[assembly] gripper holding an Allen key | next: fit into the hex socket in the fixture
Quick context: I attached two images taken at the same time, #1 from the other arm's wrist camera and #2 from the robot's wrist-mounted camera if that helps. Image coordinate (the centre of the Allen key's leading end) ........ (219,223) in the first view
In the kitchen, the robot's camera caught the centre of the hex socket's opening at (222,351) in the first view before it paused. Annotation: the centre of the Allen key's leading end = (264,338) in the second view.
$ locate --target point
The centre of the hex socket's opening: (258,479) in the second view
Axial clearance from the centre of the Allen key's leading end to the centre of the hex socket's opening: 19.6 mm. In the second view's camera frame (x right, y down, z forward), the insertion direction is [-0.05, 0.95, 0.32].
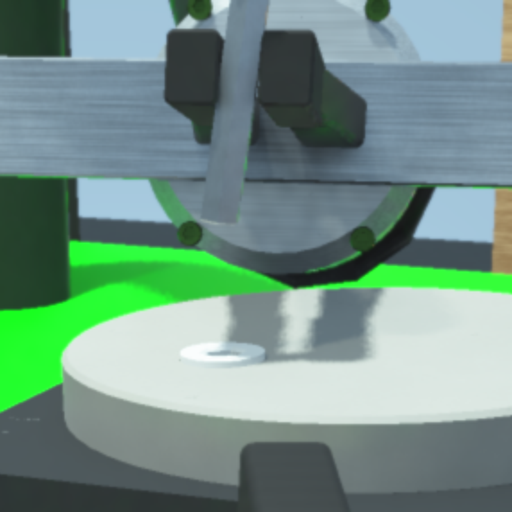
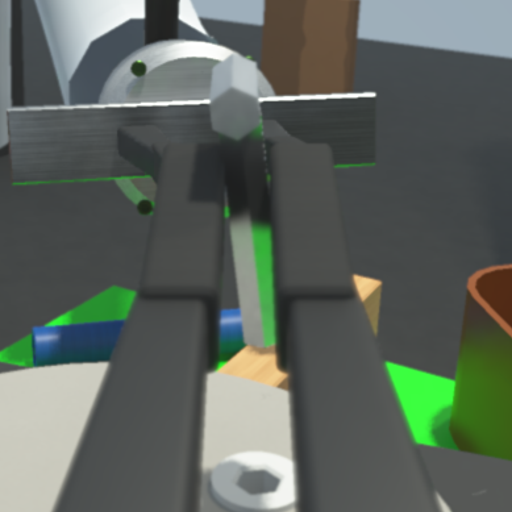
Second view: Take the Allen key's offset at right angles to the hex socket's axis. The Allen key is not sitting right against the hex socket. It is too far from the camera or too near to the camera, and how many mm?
Too far from the camera, by 3.1 mm.
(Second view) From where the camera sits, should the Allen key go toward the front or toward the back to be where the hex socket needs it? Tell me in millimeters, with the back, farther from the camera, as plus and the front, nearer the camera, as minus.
-3.1 mm
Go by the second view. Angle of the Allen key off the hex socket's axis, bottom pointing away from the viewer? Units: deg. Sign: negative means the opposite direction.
+3
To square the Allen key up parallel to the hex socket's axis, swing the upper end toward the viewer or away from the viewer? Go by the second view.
away
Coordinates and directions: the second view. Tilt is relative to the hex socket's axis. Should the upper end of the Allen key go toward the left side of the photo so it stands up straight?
No
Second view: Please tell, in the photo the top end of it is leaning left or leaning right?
left
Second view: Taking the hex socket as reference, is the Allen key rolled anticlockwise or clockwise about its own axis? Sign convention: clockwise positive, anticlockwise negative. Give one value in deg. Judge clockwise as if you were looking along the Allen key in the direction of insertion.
-16
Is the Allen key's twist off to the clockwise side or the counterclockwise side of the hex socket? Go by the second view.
counterclockwise
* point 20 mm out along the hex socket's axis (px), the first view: (220,217)
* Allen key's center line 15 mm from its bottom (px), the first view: (233,116)
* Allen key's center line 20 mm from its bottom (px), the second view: (248,197)
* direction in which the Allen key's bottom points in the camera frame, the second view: [0.11, 0.92, 0.37]
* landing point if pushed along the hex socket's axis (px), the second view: (256,465)
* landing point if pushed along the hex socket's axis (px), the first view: (221,356)
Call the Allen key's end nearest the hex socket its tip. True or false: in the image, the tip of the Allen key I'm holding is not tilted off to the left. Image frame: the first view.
False
